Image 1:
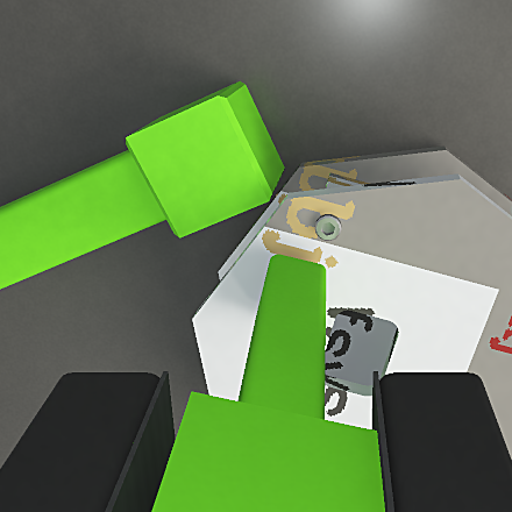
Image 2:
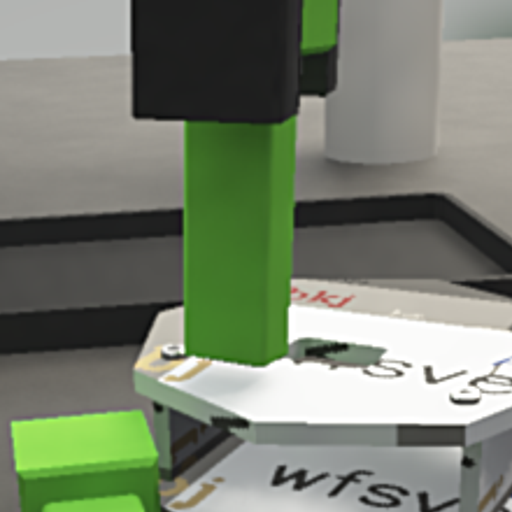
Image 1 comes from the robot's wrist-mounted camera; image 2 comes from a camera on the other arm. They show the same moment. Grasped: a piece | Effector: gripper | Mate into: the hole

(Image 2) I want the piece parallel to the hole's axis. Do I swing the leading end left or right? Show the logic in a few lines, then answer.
Leading end at [236, 354]
30 mm back along its center line: [239, 164]
If it were straight, that would be at [231, 166]
The difference has a component of 8.0 px right
At about 6.64 px/mm, that's 8.0 / 6.64 = 1.2 mm
Its back end leans asin(1.2 / 30) = 2° that way, so its leading end points left
=> Right
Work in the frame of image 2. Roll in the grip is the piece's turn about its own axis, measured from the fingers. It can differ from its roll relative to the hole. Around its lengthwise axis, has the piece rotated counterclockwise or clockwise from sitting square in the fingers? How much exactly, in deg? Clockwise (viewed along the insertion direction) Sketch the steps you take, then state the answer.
Across its leading end, its midline runs from [194, 348] to [278, 361]
Square in the fingers, that would run from [190, 351] to [282, 358]
So it's rolled about 14° clockwise
=> Clockwise, 14°
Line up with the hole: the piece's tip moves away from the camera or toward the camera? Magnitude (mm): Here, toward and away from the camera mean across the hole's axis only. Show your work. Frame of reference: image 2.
Image 2: leading end at [236, 354], hole at [331, 352]
Image 1: leading end at [290, 295], hole at [358, 354]
Let g be the gap along the axis, d the offset away from image 2's camera, and s the offset to the right in image 2
s ≈ -15.5 mm
In image 2 it looks -0.4 mm out along the axis: 0.94 g + 0.33 d + 0.01 s = -0.4
In image 1 it looks -12.4 mm across the axis (right is positive): 0.98 d + 0.2 s = -12.4
Solving: g = 3.1 mm, d = -9.5 mm
=> Away, 9.5 mm
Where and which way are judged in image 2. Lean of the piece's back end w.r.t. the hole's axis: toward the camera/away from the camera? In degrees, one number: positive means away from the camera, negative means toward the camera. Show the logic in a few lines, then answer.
If it were straight, the piece would be seen about 70° from end-on
It's seen about 73° from end-on
Its back end leans 73 - 70 = 3° away from the camera, so its leading end points toward the camera
=> 3
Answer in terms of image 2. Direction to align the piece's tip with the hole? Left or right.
Right
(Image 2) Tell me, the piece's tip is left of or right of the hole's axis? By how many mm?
Left, 15.5 mm
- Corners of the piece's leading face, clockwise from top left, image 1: [271, 251], [328, 264], [308, 336], [253, 324]
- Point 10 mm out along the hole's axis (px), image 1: [357, 383]
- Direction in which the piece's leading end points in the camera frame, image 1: [0.00, -0.37, 0.93]
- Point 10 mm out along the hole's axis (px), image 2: [331, 294]
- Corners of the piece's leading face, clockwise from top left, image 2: [179, 356], [209, 340], [291, 353], [264, 370]
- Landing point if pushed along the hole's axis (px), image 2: [236, 373]
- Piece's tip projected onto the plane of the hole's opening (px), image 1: [292, 287]
